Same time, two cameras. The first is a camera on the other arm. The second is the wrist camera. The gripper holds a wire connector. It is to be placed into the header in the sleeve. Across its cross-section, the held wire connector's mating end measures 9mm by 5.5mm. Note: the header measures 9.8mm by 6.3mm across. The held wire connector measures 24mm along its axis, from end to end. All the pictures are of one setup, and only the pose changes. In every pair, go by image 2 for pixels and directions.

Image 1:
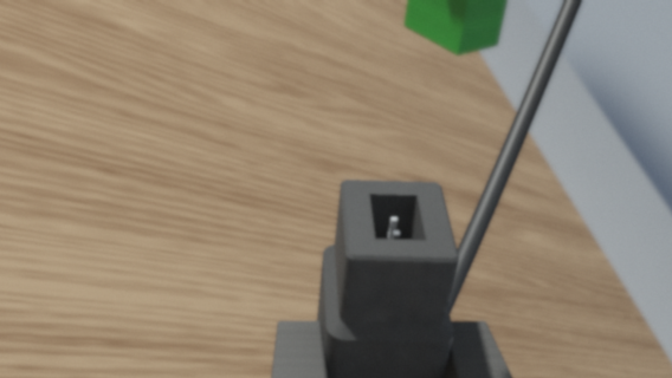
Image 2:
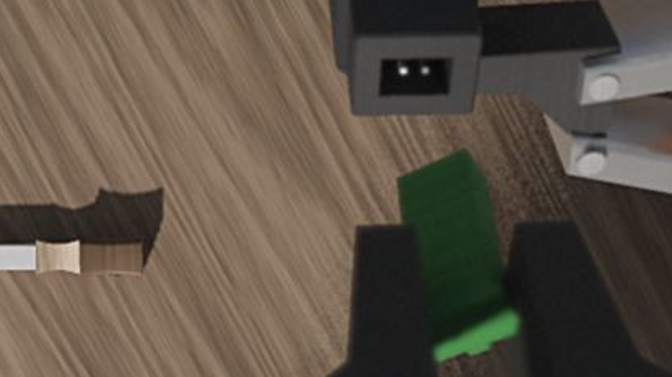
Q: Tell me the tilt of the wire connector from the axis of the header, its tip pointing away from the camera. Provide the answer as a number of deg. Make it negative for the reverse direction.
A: 0.5
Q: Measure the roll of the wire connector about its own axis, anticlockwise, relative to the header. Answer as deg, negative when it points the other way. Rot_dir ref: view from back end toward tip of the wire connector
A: 31.4
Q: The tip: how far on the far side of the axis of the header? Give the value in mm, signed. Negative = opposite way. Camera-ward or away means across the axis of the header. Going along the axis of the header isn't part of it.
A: -2.4
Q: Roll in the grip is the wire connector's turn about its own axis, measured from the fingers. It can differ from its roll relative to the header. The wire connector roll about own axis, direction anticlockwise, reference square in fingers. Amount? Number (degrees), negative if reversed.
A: 31.4

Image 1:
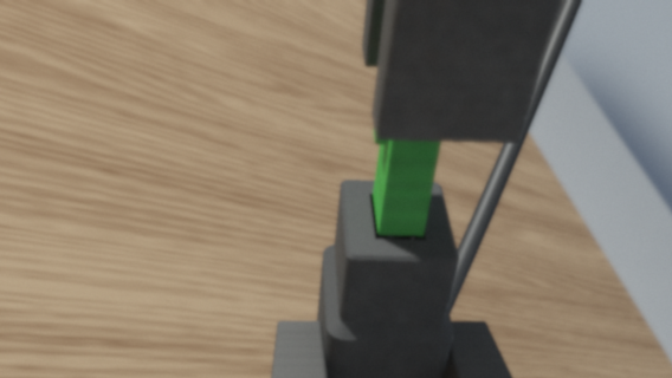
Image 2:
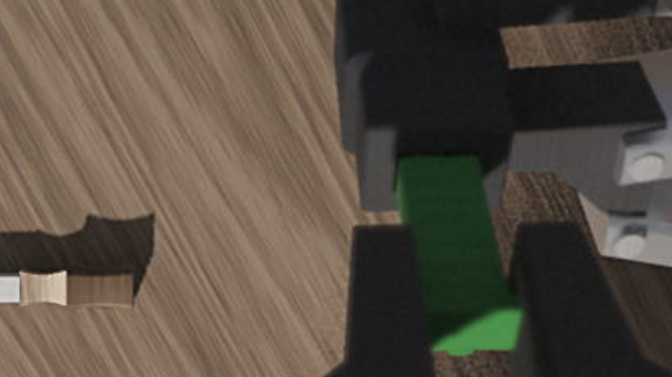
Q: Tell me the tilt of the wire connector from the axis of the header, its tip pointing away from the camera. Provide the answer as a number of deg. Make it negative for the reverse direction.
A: 0.0
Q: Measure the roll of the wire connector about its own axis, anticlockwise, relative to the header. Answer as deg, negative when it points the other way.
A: 0.0
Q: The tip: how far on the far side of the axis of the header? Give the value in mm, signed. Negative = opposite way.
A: 0.0
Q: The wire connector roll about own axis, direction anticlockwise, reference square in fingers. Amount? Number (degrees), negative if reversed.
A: 0.0

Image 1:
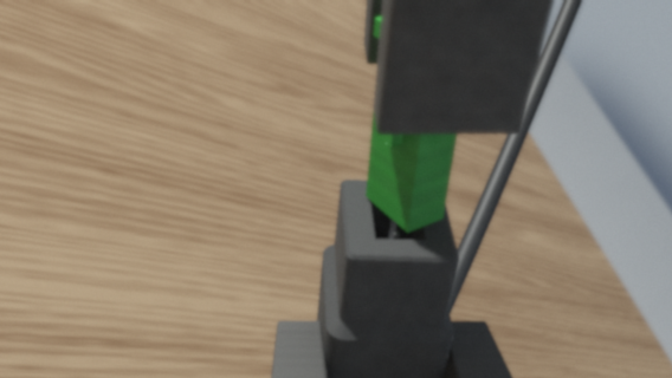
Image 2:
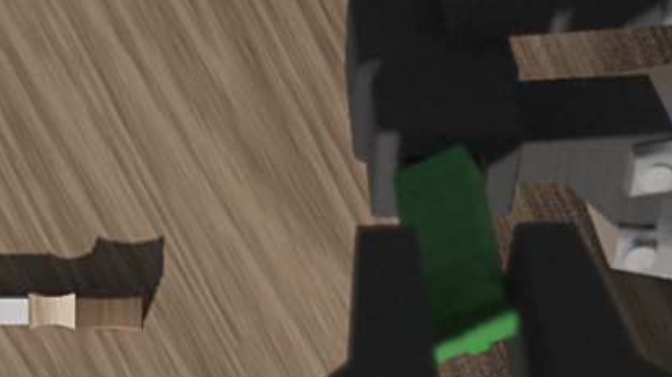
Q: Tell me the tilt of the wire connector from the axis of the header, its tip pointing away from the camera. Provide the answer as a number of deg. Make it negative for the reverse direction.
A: -2.1
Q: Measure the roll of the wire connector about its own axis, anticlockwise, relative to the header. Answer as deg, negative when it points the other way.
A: 31.0
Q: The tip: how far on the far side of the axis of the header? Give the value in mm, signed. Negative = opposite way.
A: -1.2
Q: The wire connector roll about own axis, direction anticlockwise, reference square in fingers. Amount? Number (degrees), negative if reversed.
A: 31.0

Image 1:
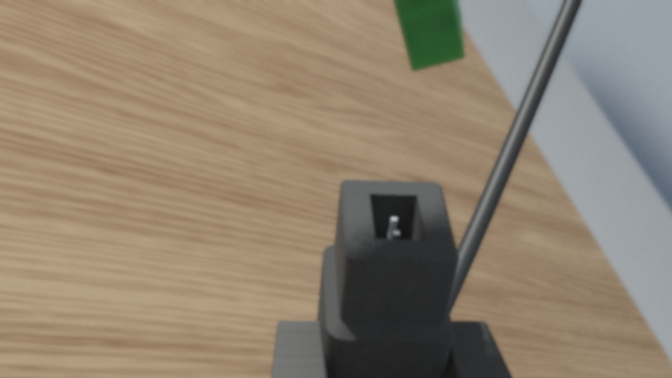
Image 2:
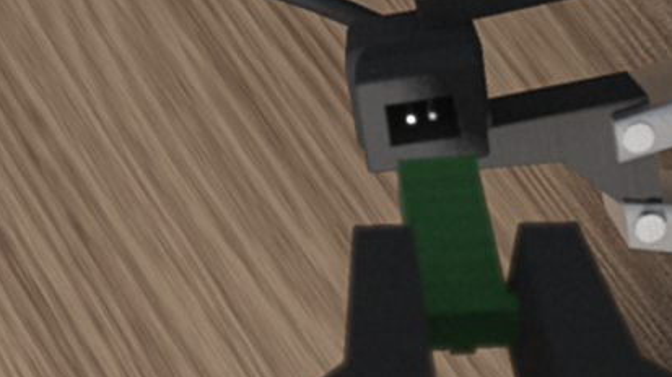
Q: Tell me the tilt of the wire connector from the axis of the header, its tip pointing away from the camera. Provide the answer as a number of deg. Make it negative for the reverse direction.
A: -21.4
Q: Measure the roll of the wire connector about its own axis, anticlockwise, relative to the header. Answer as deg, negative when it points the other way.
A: -7.0
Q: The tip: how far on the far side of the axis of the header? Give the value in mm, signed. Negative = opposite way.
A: -1.3
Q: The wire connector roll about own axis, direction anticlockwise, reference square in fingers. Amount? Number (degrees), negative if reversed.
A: 3.6
